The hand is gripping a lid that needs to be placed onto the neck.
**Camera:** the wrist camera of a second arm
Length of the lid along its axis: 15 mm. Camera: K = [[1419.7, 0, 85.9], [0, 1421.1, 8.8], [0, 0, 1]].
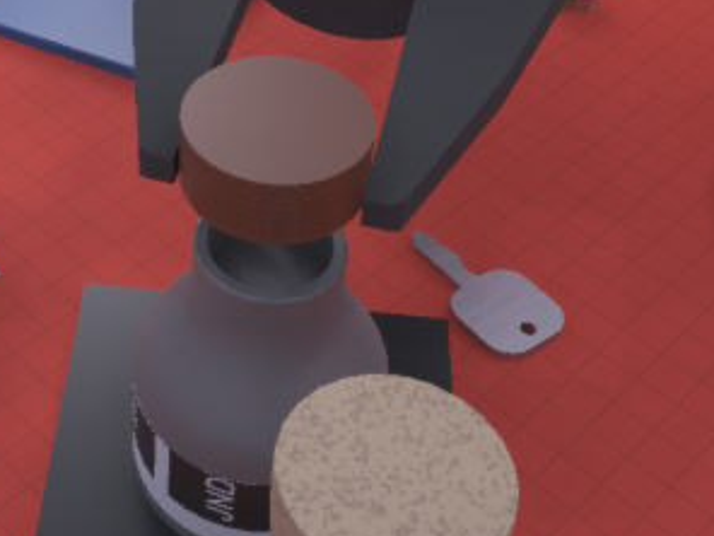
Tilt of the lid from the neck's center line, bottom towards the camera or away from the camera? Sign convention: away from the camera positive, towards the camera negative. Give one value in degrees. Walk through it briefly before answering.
If it were straight, the lid would be seen about 46° from end-on
It's seen about 46° from end-on
Its upper end leans 46 - 46 = 0°
Final answer: 0
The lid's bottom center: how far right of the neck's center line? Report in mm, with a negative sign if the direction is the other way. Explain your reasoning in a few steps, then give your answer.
Bottom at [273, 176], neck at [270, 242]
Gap along the axis ≈ 16.4 mm
Pushed straight on, it lands at [268, 239]
Its miss has a component of 2.5 px left
Scale that way ≈ 5.27 px/mm
Offset = 2.5 / 5.27 = 0.5 mm
Final answer: -0.5
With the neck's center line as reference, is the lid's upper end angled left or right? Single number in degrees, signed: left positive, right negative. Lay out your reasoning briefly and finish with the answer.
Bottom at [273, 176]
10 mm back along its center line: [275, 136]
If it were straight, that would be at [276, 136]
The difference has a component of 0.3 px left
At about 5.59 px/mm, that's 0.3 / 5.59 = 0.1 mm
Its upper end leans asin(0.1 / 10) = 1° that way, so its bottom points right
Final answer: 1
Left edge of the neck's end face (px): [196, 234]
